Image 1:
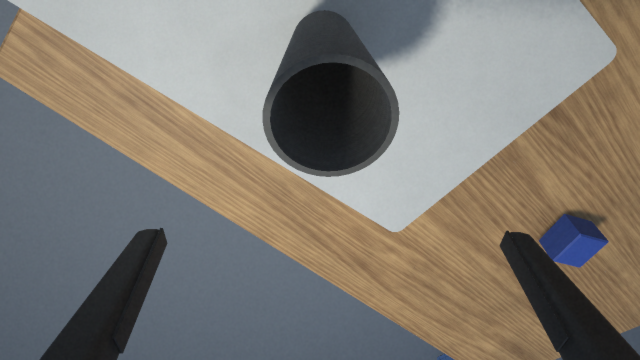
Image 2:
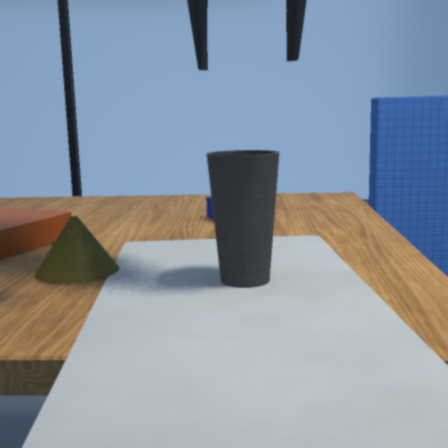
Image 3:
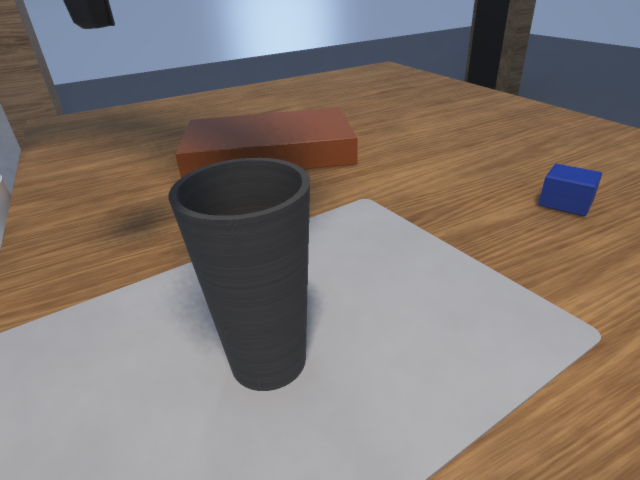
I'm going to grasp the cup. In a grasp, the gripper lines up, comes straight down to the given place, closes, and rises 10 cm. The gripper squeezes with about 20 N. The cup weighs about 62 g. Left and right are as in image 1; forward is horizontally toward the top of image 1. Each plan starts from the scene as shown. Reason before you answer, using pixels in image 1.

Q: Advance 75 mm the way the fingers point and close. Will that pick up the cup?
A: Open fingertips: [213, 119] and [438, 124]
Their height above the table: 111 mm
Way in: clear.
The fingers overlap it by 3 mm from their tips.
Width at the pads: 62 mm
Once gripped, the pads press on it head-on.
Weight: about 62 g
Center of mass: [326, 74], 6 mm horizontally from the middle of where it's gripped
The pads can hold that.
Answer: Yes.

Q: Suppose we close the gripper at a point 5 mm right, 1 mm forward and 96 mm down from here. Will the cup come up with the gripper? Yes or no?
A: Open fingertips: [230, 98] and [437, 102]
Their height above the table: 90 mm
Way in: clear.
The fingers overlap it by 24 mm from their tips.
Width at the pads: 62 mm
Once gripped, the pads press on it head-on.
Weight: about 62 g
Center of mass: [326, 74], 2 mm horizontally from the middle of where it's gripped
The pads can hold that.
Answer: Yes

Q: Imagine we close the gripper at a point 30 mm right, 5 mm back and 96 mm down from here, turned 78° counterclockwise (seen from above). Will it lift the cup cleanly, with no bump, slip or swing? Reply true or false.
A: Open fingertips: [353, 187] and [422, 4]
Their height above the table: 90 mm
Way in: clear.
The fingers overlap it by 24 mm from their tips.
They meet a corner or a slope.
That's too steep for friction to hold.
Answer: false
